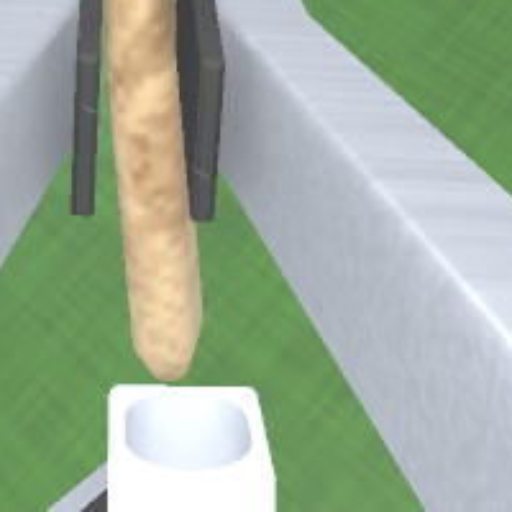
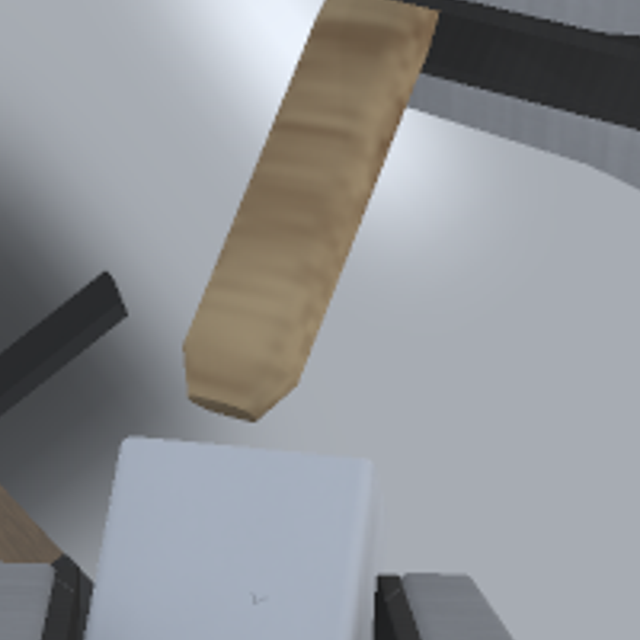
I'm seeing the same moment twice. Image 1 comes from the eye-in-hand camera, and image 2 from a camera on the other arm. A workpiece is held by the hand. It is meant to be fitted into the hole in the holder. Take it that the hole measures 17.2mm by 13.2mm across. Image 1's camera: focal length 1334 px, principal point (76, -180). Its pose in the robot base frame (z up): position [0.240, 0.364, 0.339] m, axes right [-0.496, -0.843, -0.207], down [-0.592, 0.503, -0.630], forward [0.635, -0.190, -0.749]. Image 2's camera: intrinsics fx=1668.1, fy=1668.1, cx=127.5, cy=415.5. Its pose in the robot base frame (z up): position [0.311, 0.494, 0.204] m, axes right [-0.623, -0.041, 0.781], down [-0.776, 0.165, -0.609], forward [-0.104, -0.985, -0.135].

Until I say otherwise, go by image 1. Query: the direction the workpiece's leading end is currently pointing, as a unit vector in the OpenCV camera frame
[0.10, 0.96, 0.26]
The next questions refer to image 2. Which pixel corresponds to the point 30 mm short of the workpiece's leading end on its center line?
(347, 94)
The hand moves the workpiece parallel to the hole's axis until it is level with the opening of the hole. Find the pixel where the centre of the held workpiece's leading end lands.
(211, 470)
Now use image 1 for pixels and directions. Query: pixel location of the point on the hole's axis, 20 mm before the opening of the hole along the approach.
(186, 240)
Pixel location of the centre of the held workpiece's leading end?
(171, 361)
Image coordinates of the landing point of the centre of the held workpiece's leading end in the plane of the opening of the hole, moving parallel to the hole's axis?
(171, 411)
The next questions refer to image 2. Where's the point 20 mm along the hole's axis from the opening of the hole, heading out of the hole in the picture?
(294, 262)
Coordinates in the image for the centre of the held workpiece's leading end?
(222, 408)
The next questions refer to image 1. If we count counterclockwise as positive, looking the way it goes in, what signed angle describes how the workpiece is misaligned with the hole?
-14°
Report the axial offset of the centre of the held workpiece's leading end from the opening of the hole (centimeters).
0.5 cm
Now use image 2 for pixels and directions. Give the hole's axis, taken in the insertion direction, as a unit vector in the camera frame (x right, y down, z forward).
[-0.18, 0.93, -0.34]
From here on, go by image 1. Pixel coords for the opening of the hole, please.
(186, 428)
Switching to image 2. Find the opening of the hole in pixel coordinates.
(260, 480)
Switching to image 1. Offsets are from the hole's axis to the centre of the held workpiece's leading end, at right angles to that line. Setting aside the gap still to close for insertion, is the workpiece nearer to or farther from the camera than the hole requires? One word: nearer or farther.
farther
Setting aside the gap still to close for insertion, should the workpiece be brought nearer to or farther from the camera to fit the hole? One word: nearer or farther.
nearer
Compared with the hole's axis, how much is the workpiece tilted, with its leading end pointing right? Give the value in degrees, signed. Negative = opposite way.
4
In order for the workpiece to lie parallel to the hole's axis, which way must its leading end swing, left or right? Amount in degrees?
Left, 4 degrees
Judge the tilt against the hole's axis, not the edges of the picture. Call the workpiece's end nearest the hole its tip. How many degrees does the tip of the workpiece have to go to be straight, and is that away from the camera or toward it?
13°, toward the camera
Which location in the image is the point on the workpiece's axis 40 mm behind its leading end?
(140, 19)
